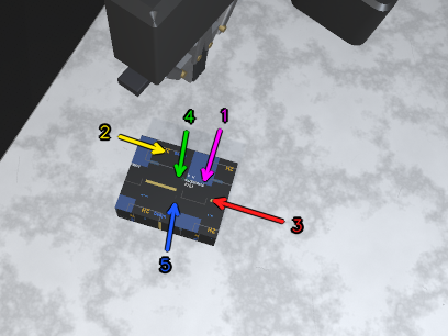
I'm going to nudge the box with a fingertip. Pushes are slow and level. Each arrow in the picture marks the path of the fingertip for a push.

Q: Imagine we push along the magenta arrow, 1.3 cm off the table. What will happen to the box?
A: It slides, and turns clockwise by about 25° (seen from above).
